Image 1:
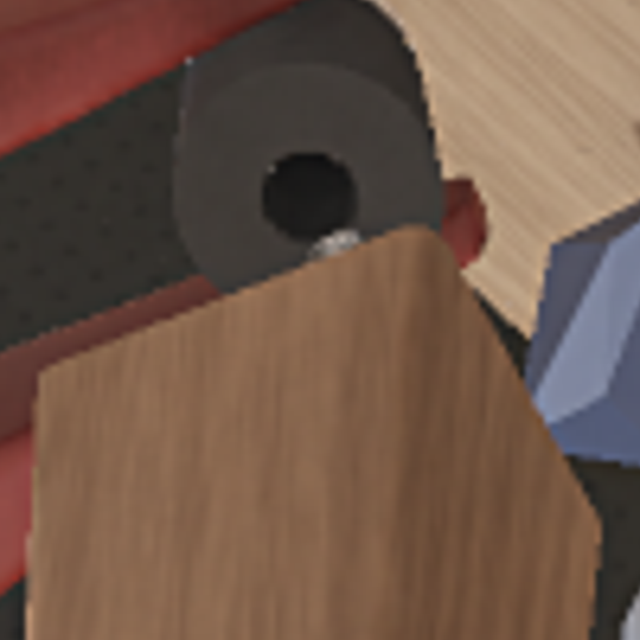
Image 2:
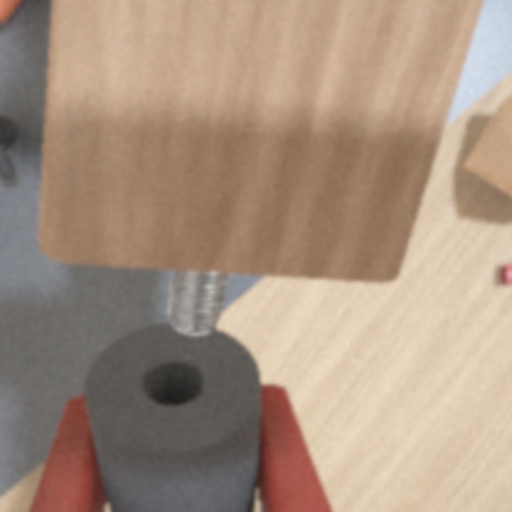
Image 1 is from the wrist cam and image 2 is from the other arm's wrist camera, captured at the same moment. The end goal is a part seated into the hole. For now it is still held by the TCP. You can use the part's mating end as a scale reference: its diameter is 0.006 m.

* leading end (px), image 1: [347, 265]
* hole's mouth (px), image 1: [309, 198]
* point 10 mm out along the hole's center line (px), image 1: [312, 248]
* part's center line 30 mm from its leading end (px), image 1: [324, 539]
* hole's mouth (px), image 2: [174, 381]
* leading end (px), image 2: [193, 316]
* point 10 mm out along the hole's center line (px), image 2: [168, 319]
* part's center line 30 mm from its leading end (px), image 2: [235, 78]
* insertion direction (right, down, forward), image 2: [-0.05, 0.73, 0.68]
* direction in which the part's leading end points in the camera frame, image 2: [-0.20, 0.61, 0.76]
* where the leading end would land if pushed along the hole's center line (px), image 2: [196, 371]
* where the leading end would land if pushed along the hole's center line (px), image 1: [343, 220]
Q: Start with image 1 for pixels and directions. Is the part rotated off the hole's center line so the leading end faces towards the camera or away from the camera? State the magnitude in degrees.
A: towards, 11.2°
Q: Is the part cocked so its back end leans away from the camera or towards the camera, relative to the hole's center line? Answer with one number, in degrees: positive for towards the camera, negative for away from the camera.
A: -11.2
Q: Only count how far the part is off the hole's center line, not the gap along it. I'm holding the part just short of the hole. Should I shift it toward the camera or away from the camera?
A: I should shift it toward the camera.
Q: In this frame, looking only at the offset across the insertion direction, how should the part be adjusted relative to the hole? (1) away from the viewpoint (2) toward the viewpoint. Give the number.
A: 2
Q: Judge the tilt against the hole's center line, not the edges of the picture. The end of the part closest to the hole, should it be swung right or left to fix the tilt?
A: It should be swung left.
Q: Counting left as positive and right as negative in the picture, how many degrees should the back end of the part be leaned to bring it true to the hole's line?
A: -5.1°
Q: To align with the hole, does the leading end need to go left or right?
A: left
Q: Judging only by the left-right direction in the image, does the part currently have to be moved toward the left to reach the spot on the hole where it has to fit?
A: Yes
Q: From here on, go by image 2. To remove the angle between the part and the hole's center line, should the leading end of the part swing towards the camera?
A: yes
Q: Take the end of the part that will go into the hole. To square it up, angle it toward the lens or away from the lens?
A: Toward the lens
